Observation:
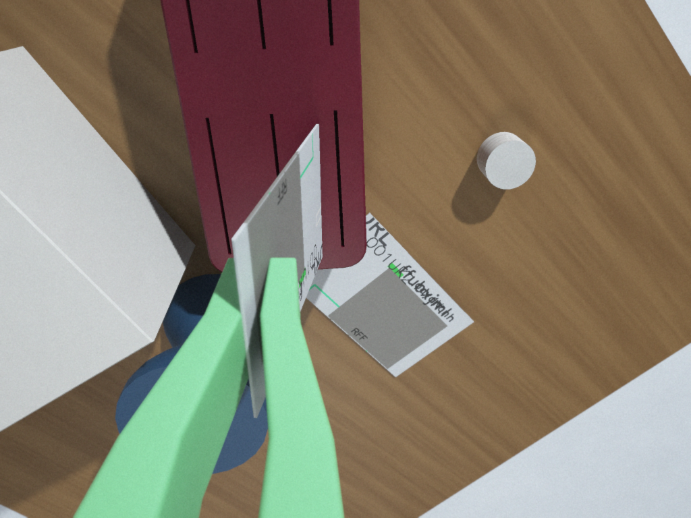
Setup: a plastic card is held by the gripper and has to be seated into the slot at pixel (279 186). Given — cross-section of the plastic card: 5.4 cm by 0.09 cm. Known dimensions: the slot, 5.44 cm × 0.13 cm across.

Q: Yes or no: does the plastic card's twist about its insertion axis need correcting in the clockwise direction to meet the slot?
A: No
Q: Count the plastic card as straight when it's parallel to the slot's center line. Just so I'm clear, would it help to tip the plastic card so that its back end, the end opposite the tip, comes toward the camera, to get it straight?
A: Yes
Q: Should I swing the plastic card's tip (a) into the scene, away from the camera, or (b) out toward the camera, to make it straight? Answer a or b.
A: a
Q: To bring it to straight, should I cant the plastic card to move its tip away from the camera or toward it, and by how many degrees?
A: Tip away from the camera, 4°
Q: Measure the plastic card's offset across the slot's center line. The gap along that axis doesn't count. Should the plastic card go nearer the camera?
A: Yes
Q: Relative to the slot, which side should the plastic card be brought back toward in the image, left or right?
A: Left
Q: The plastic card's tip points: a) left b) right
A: b
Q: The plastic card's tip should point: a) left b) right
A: a
